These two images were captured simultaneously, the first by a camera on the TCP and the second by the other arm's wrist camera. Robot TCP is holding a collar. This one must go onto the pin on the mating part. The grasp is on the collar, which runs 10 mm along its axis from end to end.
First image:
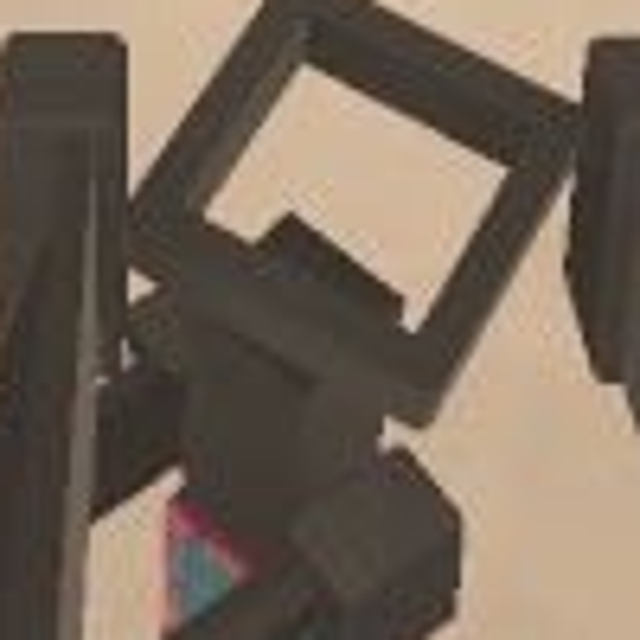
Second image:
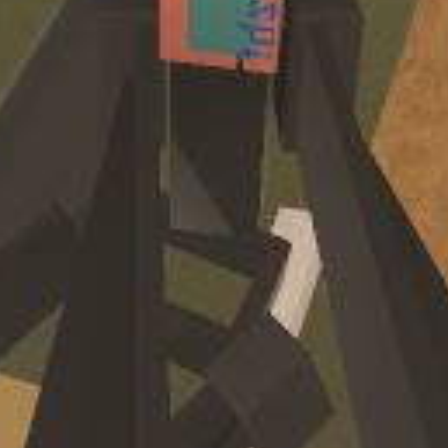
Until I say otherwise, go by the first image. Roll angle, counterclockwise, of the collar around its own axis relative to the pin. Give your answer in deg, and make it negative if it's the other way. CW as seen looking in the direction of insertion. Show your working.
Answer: Across its leading end, its midline runs from [205, 133] to [504, 295]
Matched to the pin, that would run from [226, 109] to [484, 322]
So it's rolled about 12° counterclockwise
=> +12
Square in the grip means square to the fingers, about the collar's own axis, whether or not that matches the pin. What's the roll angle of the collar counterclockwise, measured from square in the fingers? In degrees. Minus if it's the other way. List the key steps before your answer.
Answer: Across its leading end, its midline runs from [205, 133] to [504, 295]
Square in the fingers, that would run from [182, 210] to [520, 213]
So it's rolled about 31° clockwise
=> -31
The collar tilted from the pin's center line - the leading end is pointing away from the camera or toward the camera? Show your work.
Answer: If it were straight, the collar would be seen about 37° from end-on
It's seen about 26° from end-on
Its rear end leans 37 - 26 = 11° toward the camera, so its leading end points away from the camera
=> Away
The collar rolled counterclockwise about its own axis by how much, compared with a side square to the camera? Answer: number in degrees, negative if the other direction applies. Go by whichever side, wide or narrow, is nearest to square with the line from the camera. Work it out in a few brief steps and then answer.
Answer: Across its leading end, its midline runs from [205, 133] to [504, 295]
Square to the camera, that would run from [185, 181] to [520, 244]
So it's rolled about 20° clockwise
=> -20
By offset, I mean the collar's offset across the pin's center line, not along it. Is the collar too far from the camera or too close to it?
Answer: Too close to the camera, by 2.3 mm.
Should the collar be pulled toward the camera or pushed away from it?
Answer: pushed
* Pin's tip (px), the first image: [297, 299]
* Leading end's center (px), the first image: [351, 212]
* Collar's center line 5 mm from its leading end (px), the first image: [355, 187]
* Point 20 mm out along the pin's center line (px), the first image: [310, 173]
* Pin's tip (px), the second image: [220, 200]
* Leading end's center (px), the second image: [193, 261]
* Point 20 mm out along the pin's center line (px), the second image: [217, 274]
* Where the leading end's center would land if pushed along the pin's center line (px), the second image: [194, 195]
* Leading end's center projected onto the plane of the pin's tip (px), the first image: [336, 324]
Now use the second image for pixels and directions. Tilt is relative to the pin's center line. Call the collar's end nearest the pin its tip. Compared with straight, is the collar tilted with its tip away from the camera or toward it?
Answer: It's tilted with its tip away from the camera.
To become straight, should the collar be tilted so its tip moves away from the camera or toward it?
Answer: It should be tilted so its tip moves toward the camera.
